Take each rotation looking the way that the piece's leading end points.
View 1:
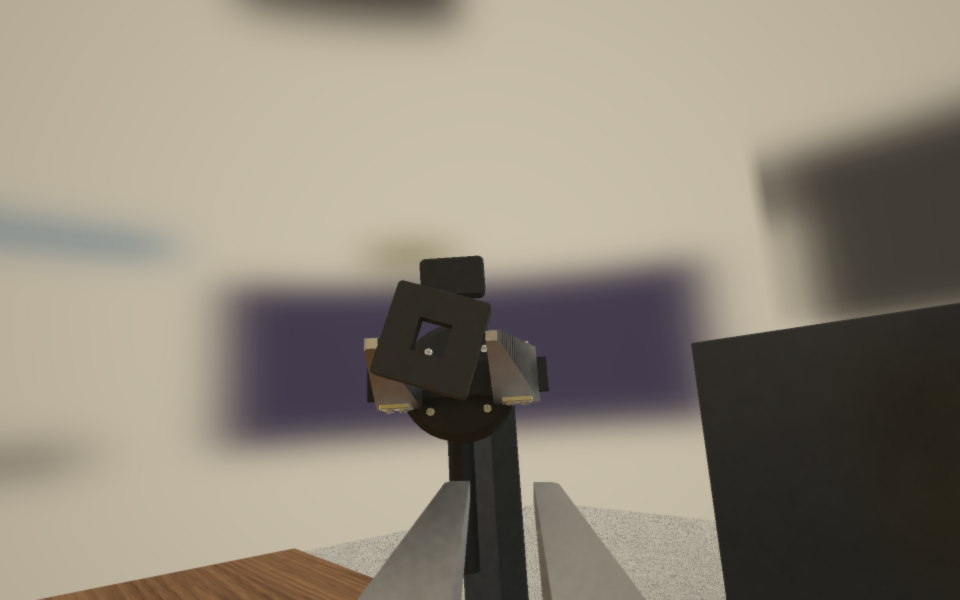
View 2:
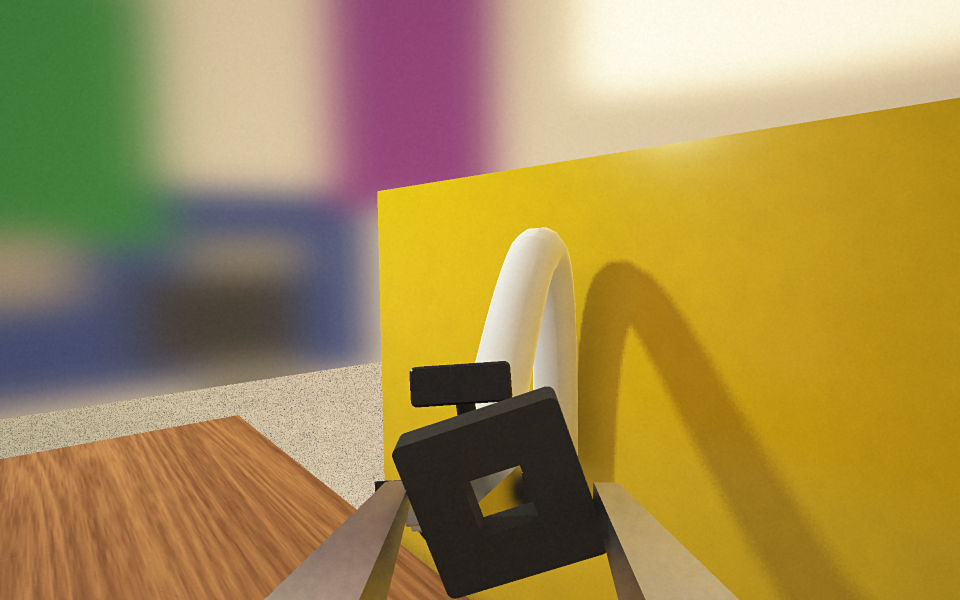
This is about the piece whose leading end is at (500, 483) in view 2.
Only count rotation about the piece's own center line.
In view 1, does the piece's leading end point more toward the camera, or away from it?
toward

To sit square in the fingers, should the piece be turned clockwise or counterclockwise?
clockwise
